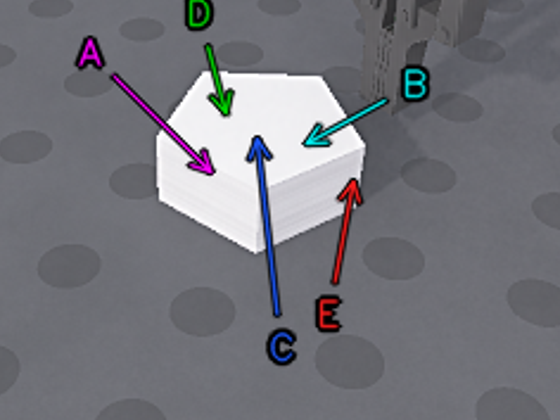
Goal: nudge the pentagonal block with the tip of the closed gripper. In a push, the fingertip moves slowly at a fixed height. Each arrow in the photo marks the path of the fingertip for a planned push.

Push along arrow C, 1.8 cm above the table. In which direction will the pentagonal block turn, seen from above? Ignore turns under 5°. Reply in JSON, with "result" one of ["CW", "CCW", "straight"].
{"result": "CW"}
